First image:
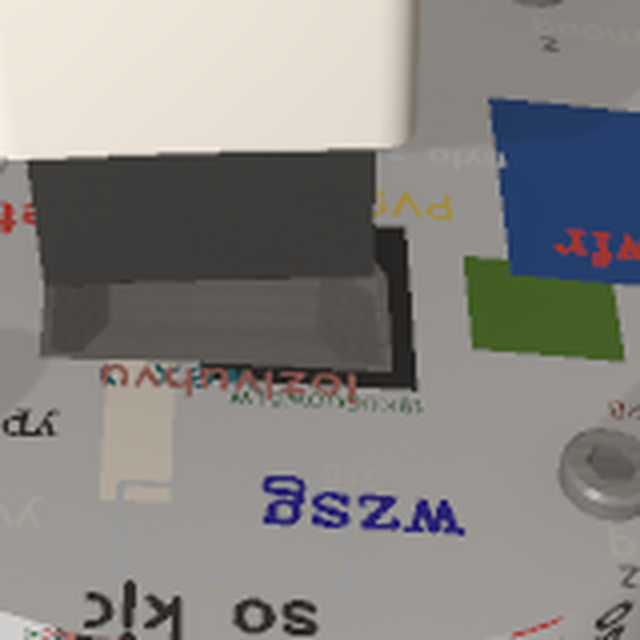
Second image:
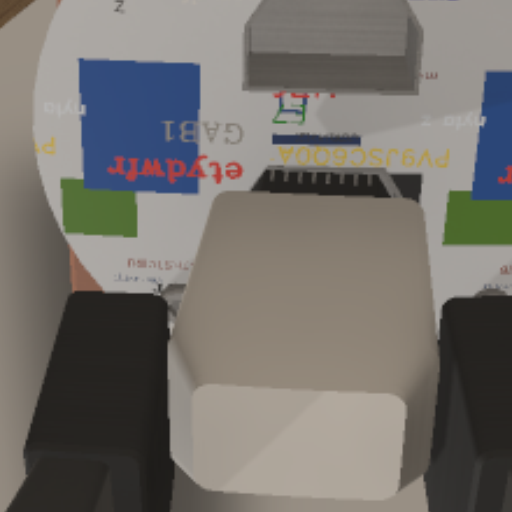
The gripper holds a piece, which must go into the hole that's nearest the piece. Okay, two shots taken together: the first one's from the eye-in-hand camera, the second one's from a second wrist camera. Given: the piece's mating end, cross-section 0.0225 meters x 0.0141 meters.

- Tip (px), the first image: [208, 222]
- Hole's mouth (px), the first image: [217, 283]
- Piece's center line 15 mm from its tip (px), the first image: [197, 47]
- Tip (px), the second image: [319, 216]
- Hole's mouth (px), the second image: [323, 214]
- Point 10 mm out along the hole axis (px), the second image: [326, 252]
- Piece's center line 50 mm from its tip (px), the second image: [299, 422]
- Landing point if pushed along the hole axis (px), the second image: [319, 201]
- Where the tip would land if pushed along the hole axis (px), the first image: [206, 262]

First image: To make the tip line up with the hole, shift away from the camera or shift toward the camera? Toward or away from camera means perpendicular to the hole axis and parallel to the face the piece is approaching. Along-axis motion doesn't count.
Toward

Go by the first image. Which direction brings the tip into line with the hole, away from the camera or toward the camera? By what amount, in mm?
Toward, 2 mm

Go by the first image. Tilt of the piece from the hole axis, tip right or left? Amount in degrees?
Right, 5°

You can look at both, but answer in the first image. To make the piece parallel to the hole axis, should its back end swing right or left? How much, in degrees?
Right, 5°

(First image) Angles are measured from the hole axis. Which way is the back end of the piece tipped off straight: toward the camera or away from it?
The back end is tipped away from the camera.

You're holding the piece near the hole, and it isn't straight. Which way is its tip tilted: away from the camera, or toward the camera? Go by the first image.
toward

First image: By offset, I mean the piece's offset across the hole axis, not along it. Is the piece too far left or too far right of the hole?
left

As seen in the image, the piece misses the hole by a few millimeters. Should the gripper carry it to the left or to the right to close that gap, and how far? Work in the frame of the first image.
To the right, 1 mm

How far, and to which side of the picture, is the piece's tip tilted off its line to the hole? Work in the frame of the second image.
4° to the right

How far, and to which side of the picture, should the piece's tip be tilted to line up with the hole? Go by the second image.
4° to the left
